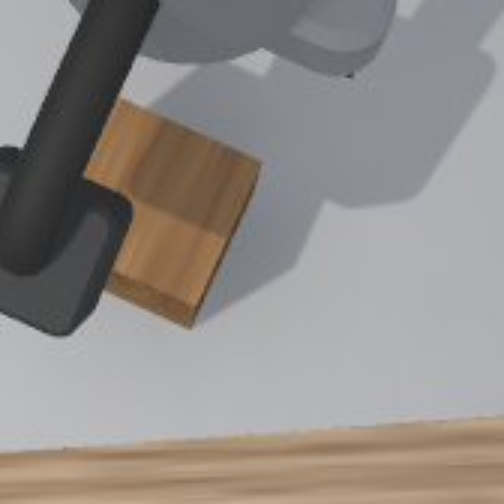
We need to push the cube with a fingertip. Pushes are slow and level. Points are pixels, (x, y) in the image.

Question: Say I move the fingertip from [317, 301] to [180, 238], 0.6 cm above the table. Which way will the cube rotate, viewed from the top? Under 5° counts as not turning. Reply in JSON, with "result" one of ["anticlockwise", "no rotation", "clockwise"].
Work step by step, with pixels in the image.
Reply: In the image, it goes mostly left.
The center of mass is at [154, 216]. Projected to the push's height, it's at [153, 226].
The push's line passes through the center of mass.
Pushing left, through the center of mass, slides it with almost no turn.
Answer: {"result": "no rotation"}
